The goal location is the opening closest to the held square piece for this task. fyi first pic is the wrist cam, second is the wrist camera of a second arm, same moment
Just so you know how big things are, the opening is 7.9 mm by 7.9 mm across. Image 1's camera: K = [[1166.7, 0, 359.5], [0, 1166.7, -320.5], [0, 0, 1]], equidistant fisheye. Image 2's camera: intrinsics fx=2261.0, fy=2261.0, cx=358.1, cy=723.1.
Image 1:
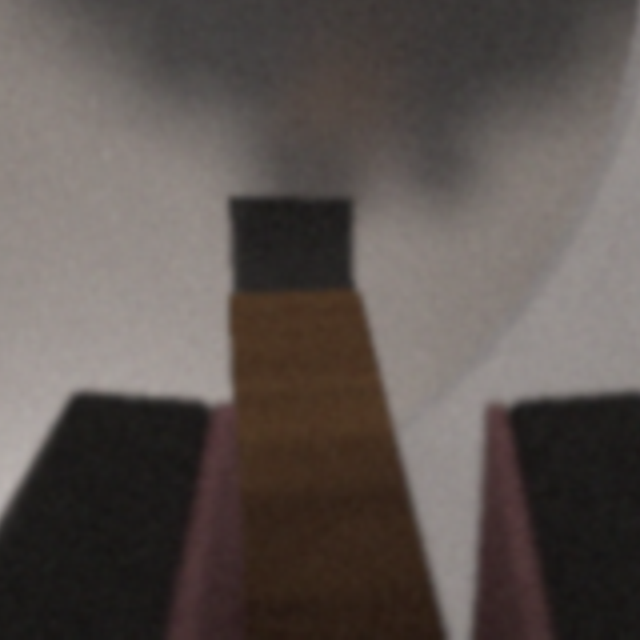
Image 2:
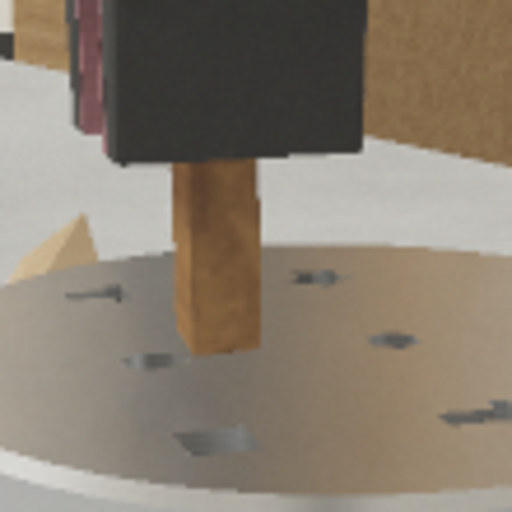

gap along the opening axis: 11 mm
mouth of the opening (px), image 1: [292, 251]

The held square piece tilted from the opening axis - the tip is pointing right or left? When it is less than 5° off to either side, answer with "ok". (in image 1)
left

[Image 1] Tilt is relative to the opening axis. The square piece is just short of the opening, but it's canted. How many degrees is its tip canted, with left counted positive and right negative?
+7°
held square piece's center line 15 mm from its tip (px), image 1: [320, 520]
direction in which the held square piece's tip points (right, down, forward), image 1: [-0.12, -0.03, 0.99]
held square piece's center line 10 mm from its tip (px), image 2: [216, 248]
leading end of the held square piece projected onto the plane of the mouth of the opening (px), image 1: [303, 251]
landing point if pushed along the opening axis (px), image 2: [220, 443]
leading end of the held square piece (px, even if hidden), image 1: [295, 340]
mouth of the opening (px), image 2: [218, 441]
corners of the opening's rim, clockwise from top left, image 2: [172, 433], [244, 426], [264, 449], [191, 456]

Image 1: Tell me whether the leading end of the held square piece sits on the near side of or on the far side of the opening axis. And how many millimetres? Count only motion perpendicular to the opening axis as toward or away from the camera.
0 mm
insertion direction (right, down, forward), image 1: [0.00, 0.00, 1.00]
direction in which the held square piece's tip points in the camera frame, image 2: [-0.01, 0.84, 0.55]

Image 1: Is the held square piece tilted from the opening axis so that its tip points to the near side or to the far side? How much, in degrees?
1° to the near side
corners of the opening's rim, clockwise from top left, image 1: [227, 195], [354, 197], [355, 303], [232, 301]
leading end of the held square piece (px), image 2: [218, 341]
